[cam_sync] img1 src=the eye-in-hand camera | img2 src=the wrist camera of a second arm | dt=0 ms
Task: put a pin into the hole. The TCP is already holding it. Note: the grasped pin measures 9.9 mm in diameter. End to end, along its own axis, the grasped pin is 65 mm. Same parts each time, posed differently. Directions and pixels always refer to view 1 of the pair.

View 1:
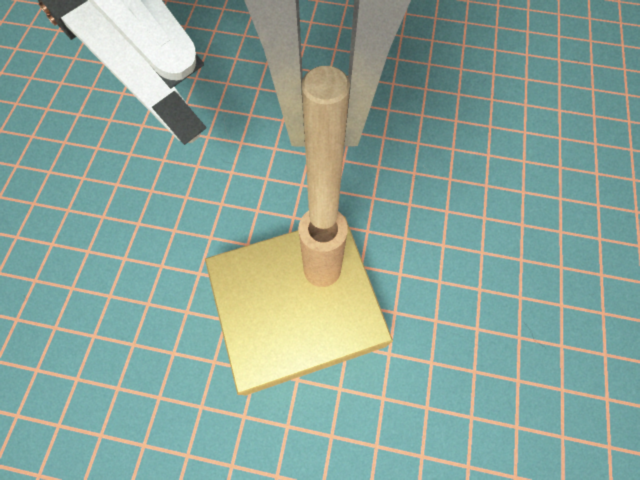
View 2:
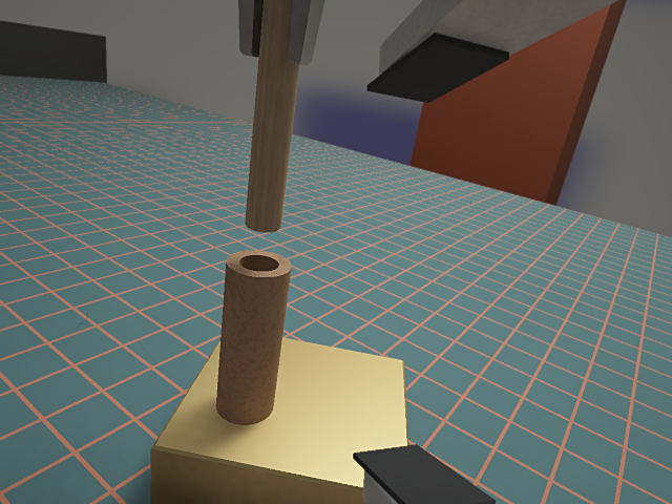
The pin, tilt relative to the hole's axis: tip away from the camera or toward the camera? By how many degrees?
0°
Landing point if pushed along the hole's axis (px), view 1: [323, 228]

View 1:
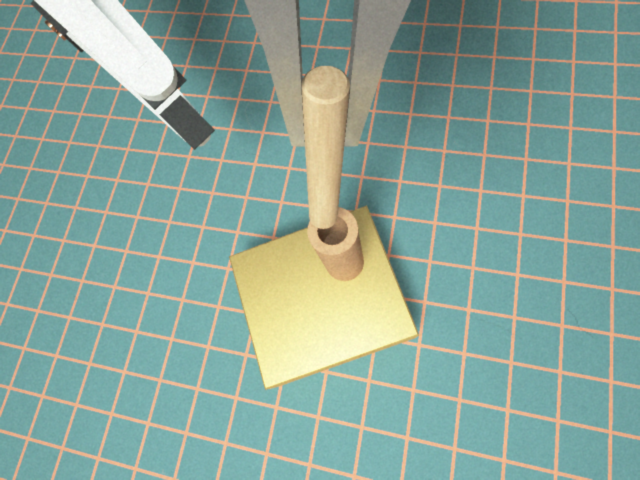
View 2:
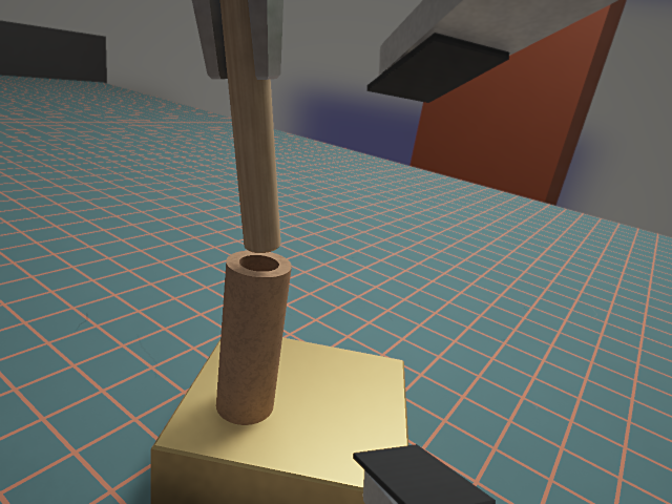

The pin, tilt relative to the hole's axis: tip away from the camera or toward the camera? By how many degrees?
Toward, 2°
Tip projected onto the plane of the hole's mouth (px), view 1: [325, 222]
